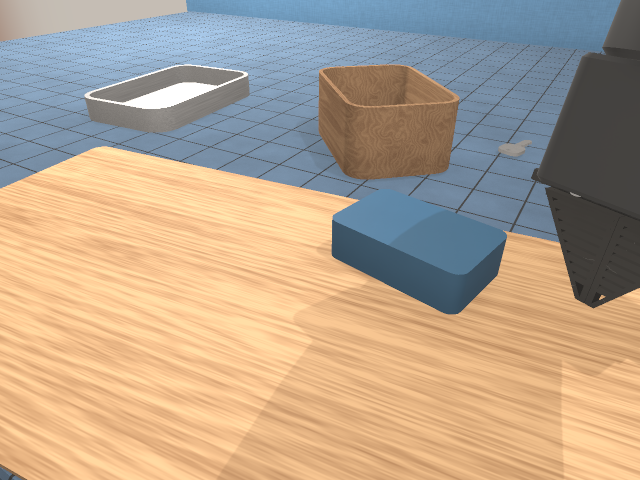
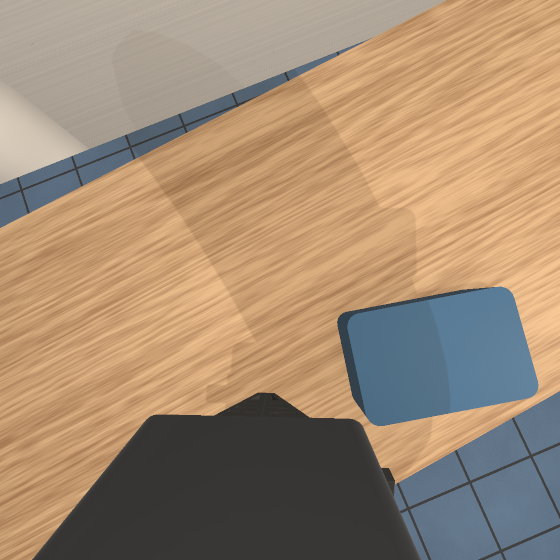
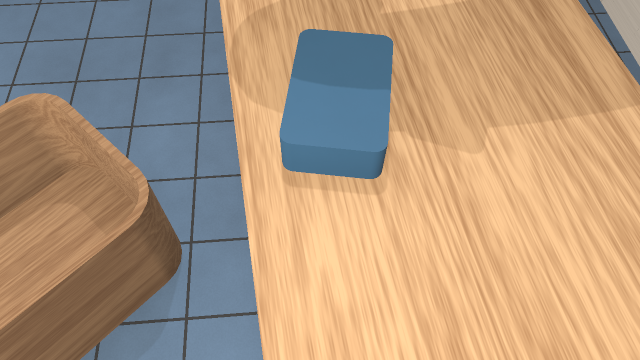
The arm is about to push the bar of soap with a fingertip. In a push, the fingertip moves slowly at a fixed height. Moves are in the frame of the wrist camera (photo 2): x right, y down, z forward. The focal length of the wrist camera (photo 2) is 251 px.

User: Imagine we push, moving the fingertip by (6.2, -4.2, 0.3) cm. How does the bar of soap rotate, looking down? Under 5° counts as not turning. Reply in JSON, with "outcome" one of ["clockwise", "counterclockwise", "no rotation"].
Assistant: {"outcome": "clockwise"}

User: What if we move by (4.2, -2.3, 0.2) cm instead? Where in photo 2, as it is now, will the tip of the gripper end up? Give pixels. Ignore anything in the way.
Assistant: (340, 356)
